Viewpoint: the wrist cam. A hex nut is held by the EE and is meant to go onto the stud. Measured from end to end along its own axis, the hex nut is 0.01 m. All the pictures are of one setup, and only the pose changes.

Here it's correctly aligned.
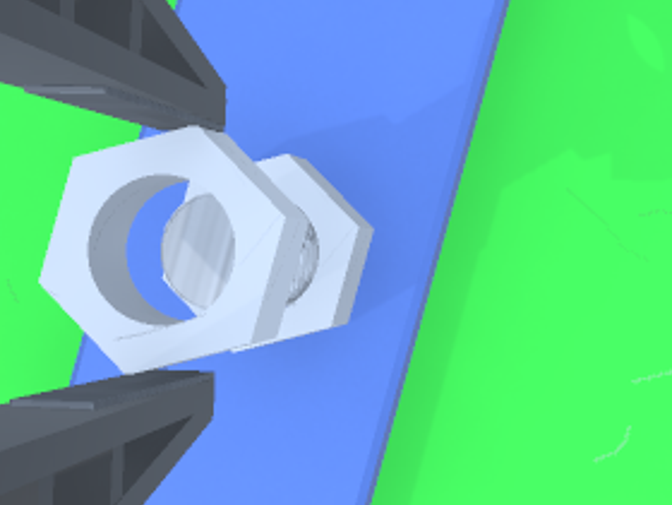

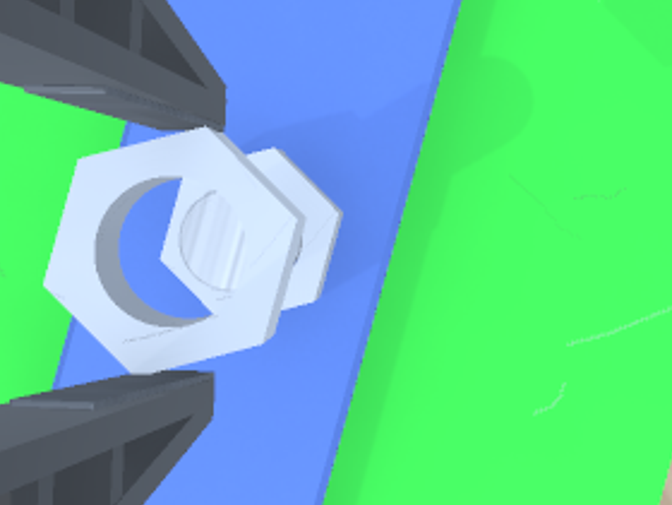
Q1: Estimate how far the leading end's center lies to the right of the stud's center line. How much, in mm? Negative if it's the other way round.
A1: 0
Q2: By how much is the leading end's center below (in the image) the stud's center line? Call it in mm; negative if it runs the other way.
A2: 0
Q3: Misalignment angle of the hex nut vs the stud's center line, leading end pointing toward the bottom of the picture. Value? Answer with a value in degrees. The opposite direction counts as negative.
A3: 0
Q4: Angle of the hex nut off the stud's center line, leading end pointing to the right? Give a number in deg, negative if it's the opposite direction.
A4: 0
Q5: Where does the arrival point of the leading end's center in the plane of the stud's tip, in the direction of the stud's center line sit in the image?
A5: (229, 240)

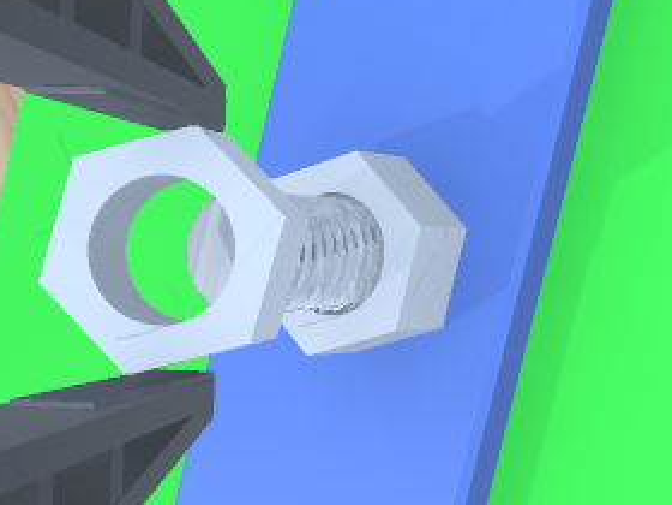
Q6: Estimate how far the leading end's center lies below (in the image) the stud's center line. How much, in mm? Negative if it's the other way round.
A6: 0
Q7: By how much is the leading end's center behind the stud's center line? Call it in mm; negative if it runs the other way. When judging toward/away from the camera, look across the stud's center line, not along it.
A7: 0
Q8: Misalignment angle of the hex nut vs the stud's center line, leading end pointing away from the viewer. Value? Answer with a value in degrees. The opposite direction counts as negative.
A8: 22
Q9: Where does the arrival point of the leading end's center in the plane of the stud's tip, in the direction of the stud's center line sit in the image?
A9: (231, 251)

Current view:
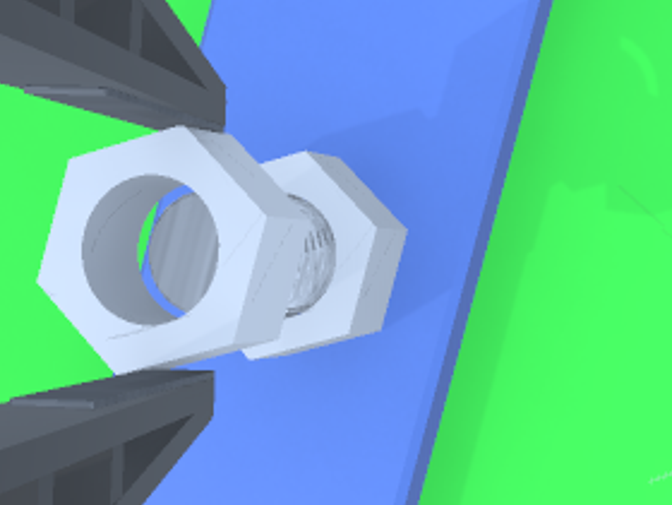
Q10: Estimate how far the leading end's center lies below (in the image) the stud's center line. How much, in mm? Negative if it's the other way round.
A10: 0
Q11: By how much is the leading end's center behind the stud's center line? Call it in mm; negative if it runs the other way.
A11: 0
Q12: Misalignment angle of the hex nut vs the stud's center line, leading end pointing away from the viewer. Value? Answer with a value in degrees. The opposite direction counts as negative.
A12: 0
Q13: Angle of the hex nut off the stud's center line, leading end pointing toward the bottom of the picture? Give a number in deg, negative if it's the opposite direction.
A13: 0
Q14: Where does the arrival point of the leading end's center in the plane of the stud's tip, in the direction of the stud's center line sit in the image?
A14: (202, 251)

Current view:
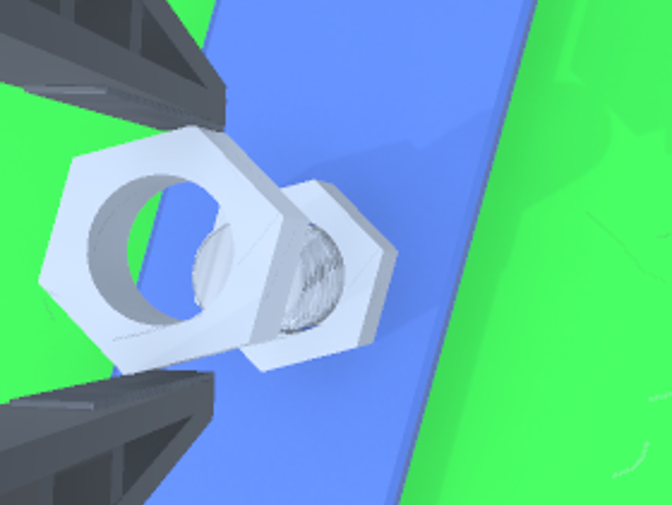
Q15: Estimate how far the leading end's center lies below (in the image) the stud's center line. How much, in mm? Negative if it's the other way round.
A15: -2
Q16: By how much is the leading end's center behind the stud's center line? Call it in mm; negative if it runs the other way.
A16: 1
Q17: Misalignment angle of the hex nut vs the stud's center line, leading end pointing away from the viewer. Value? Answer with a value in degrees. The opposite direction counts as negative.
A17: 0
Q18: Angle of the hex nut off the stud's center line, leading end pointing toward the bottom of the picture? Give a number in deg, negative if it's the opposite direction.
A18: 0
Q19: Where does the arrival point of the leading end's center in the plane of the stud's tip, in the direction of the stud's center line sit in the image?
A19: (236, 252)

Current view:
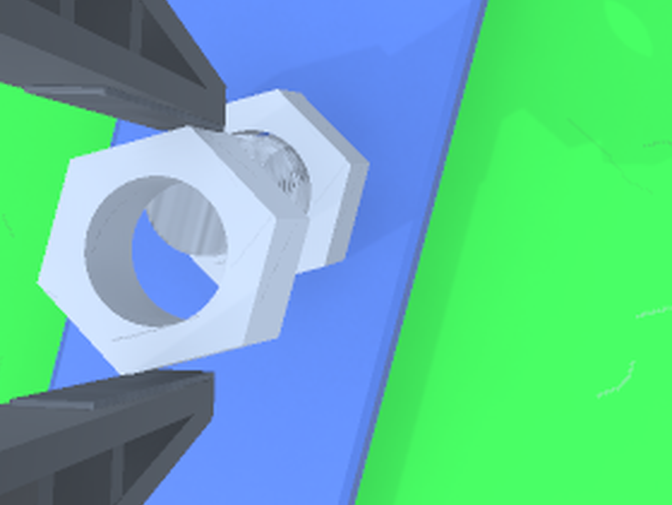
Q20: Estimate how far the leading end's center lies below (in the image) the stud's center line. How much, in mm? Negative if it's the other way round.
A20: 5
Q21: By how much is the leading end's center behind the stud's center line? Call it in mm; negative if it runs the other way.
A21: 0
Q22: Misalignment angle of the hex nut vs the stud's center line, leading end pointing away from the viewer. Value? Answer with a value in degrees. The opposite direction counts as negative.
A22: -3
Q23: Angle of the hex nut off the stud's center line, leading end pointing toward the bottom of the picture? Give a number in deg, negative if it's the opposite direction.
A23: 3
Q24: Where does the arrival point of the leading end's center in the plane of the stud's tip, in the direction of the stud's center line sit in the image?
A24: (212, 247)

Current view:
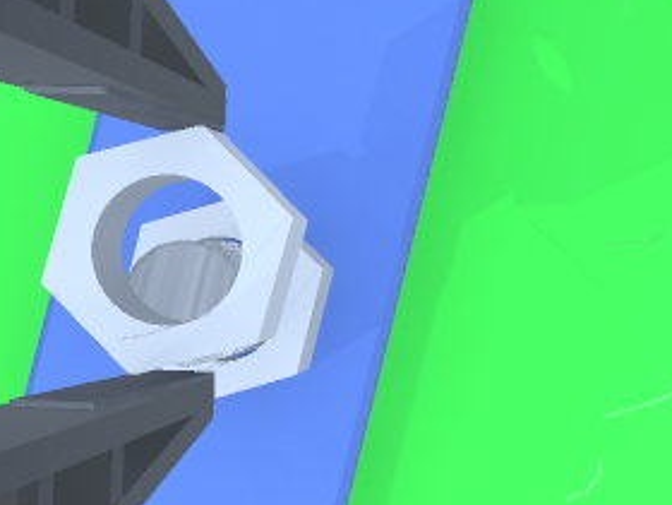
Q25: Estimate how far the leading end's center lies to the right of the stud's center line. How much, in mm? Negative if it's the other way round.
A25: 1
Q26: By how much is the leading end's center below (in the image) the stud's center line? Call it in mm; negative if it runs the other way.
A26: -5
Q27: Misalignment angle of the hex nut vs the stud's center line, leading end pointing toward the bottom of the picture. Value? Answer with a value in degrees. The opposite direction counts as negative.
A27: 0
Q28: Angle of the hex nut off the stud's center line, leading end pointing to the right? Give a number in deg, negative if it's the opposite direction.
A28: 0
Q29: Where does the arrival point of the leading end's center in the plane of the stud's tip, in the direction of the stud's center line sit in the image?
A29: (191, 250)

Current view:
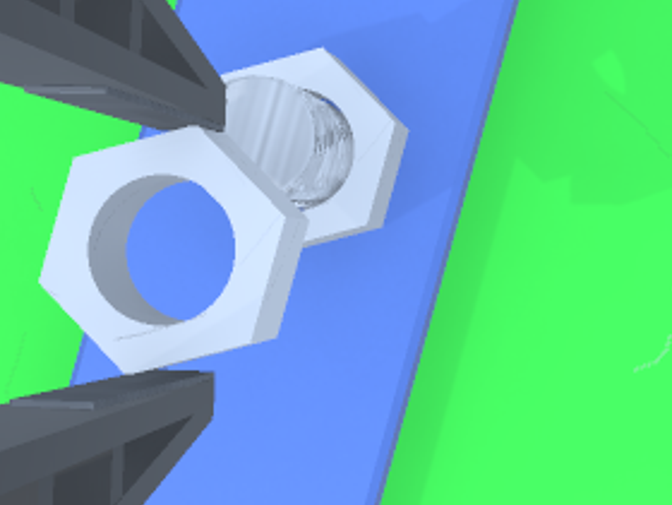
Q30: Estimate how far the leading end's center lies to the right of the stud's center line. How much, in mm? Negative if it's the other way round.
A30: -5
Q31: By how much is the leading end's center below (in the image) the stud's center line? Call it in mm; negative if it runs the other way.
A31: 11
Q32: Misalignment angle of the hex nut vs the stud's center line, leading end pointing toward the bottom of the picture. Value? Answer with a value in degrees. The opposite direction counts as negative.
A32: 0
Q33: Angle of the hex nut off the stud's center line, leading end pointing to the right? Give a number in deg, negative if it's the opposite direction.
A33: 0
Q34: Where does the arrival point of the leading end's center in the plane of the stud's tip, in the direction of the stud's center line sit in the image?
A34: (204, 251)
